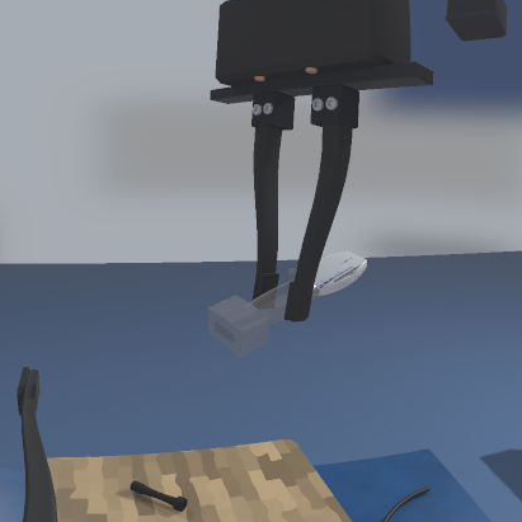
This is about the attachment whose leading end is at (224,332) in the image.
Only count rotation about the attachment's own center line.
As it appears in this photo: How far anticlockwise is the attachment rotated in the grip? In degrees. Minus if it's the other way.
-13
